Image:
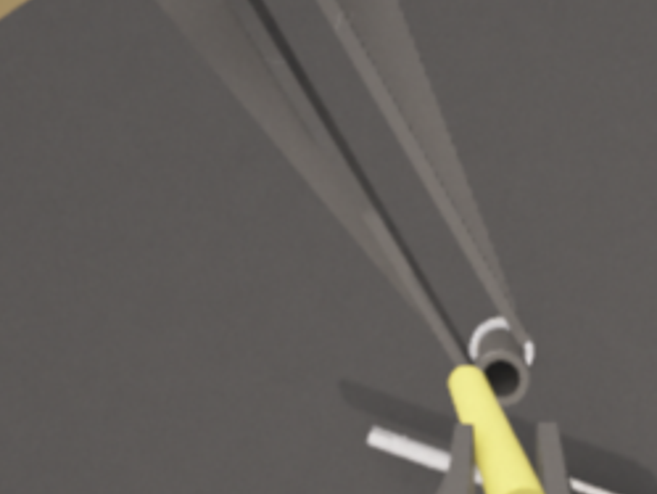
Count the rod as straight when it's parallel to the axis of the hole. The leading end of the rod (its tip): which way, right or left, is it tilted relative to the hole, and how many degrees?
Left, 8°
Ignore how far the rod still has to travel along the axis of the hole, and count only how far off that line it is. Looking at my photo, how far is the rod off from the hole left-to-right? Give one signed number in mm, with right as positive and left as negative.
-7.0 mm
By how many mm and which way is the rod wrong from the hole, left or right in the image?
7.0 mm left
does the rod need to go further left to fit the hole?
no
